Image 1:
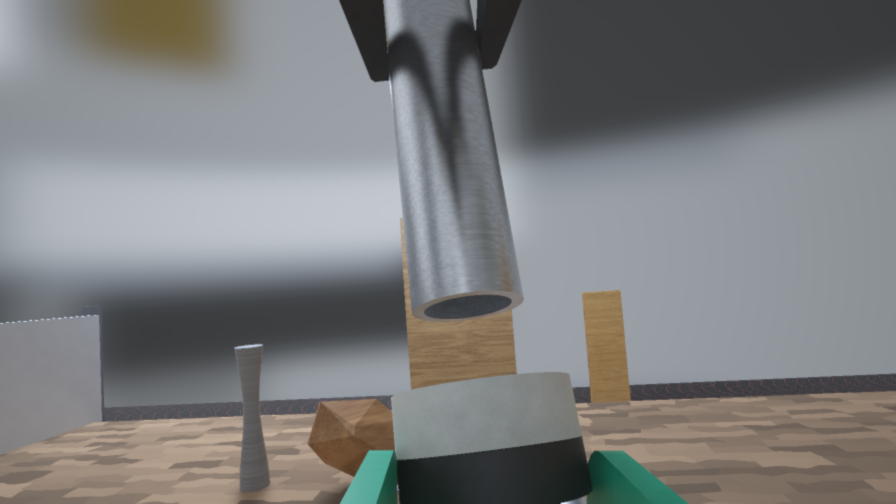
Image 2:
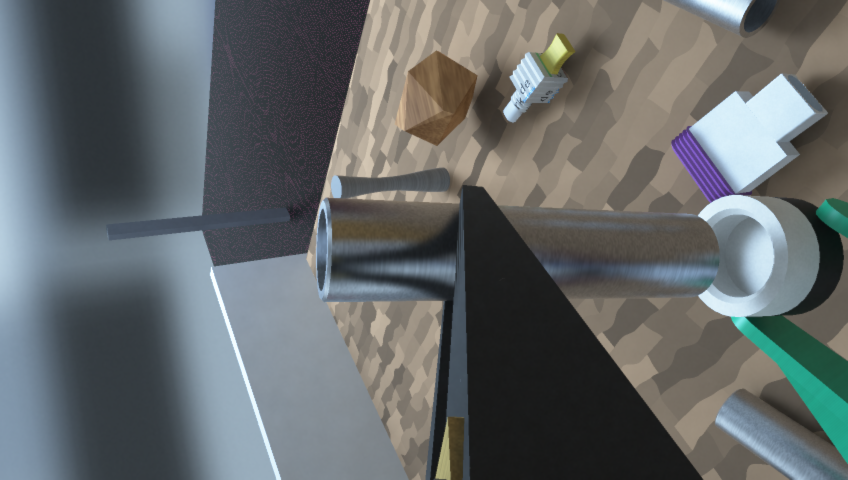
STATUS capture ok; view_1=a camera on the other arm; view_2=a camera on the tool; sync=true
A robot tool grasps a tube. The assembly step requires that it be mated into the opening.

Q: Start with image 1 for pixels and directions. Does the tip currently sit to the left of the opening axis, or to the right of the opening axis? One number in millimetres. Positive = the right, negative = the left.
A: -0.2
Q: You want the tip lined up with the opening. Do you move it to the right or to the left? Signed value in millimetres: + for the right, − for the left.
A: 0.2
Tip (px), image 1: (467, 307)
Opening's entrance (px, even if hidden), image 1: (479, 387)
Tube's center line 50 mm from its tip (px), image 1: (444, 138)
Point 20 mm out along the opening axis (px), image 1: (468, 305)
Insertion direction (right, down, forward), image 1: [0.12, 0.93, -0.35]
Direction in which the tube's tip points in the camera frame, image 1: [0.12, 0.93, -0.35]
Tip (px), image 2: (685, 255)
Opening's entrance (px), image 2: (731, 255)
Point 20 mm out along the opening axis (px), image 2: (684, 255)
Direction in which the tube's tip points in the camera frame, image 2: [0.95, 0.02, 0.30]
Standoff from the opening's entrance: 19.4 mm
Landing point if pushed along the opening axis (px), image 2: (731, 256)
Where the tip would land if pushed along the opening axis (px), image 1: (479, 387)
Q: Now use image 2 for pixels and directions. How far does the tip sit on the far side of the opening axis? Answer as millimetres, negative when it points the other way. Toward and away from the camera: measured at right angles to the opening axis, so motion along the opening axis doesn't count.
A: 0.1
